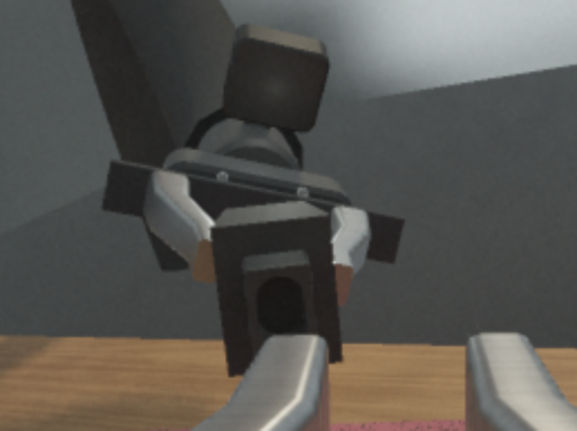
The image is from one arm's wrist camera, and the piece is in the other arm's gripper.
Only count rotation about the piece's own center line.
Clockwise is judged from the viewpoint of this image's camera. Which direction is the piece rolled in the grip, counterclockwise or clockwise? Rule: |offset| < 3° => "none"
Counterclockwise
